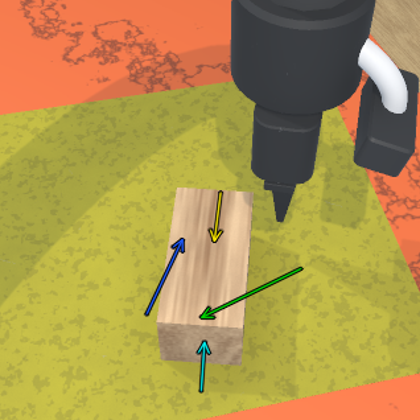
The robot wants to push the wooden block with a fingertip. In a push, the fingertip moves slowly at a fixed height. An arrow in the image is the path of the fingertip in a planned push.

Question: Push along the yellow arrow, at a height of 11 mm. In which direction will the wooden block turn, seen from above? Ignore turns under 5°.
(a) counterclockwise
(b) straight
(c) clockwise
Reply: b
